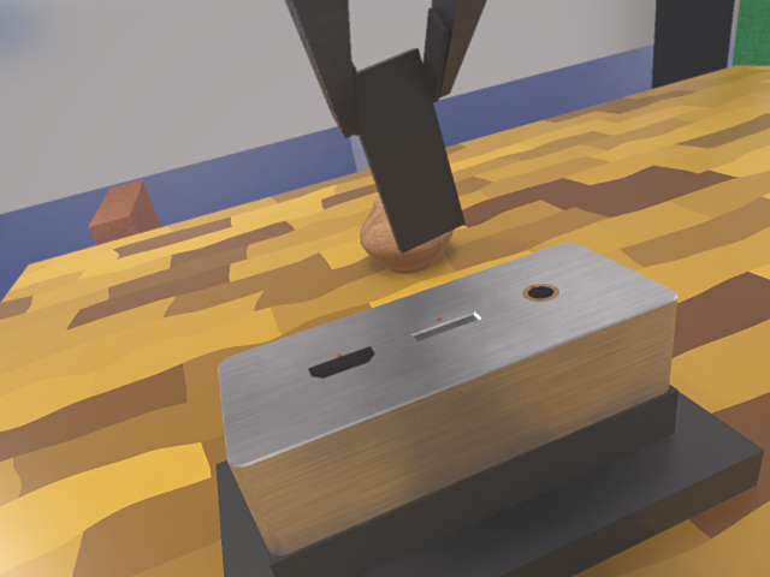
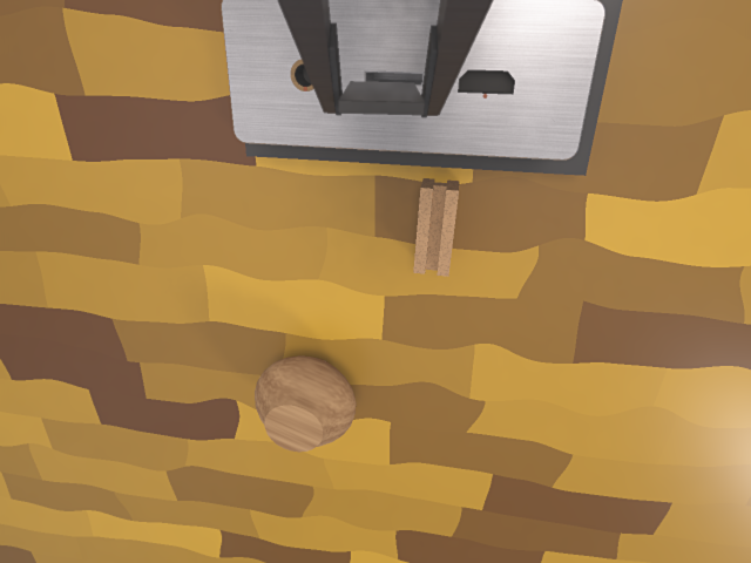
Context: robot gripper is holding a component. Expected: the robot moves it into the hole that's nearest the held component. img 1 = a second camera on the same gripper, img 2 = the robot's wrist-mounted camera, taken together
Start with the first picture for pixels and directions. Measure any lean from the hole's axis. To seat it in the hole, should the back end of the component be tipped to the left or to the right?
right
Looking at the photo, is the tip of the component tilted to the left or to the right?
To the right.
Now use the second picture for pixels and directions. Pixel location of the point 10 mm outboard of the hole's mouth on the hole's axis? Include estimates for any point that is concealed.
(391, 80)
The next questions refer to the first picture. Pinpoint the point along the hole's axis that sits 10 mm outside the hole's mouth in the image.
(442, 303)
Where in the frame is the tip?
(432, 237)
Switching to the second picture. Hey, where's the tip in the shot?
(382, 86)
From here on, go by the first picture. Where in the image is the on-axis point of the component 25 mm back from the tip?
(411, 168)
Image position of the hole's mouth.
(446, 326)
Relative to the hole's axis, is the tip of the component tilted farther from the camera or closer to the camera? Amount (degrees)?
3° farther
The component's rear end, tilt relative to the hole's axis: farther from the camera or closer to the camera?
Closer
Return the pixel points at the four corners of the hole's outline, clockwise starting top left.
(412, 334), (473, 313), (479, 318), (417, 340)
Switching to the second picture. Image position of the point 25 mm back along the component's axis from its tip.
(381, 94)
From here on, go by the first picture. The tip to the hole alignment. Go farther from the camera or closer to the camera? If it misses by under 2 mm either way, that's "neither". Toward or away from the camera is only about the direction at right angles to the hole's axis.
neither
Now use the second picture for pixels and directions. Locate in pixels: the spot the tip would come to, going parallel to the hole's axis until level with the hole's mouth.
(393, 79)
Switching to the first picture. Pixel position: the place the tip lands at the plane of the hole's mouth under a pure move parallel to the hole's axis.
(446, 326)
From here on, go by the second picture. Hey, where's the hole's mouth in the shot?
(393, 78)
